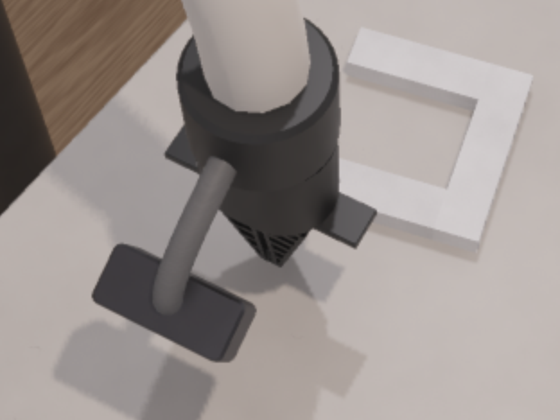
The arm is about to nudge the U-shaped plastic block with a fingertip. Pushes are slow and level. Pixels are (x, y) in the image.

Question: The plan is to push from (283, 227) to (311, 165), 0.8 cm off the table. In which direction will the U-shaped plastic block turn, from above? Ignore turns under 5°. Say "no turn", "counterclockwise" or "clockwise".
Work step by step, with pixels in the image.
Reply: In the image, it goes mostly up.
The center of mass is at (432, 141).
The push's line passes left of the center of mass.
Pushing up, left of the center of mass, turns it clockwise.
Answer: clockwise
